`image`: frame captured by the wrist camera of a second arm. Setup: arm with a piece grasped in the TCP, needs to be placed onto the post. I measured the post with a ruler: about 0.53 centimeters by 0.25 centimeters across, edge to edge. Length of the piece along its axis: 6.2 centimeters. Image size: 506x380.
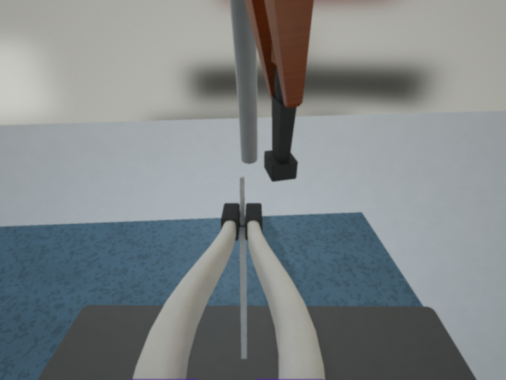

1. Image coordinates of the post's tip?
(242,176)
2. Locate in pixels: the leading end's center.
(279,172)
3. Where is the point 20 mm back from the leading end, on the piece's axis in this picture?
(281,136)
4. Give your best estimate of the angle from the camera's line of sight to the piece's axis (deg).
59
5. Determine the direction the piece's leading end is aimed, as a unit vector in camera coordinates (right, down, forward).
[0.00, 0.83, 0.56]
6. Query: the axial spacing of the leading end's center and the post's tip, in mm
4.6
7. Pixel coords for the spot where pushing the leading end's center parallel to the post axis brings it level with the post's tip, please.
(279,181)
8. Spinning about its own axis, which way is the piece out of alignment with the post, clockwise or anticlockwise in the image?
It's out anticlockwise.
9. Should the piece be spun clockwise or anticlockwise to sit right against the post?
clockwise
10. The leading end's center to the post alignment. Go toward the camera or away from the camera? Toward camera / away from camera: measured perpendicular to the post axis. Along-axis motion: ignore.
away
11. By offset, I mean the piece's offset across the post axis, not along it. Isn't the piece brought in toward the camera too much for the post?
Yes
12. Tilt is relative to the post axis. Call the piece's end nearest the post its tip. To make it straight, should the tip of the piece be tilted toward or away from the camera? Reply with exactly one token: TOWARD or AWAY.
TOWARD
